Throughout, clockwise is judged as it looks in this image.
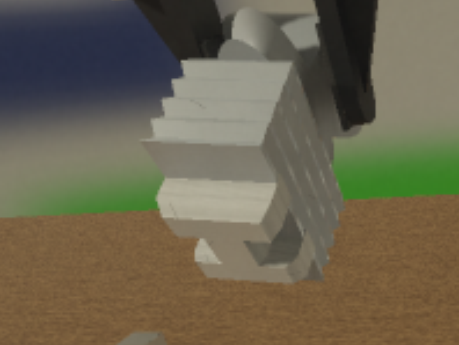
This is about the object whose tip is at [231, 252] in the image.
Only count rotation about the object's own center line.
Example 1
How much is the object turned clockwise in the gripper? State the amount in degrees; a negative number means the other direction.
+6.7
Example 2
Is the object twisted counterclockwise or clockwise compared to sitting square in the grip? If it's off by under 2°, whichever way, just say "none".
Clockwise
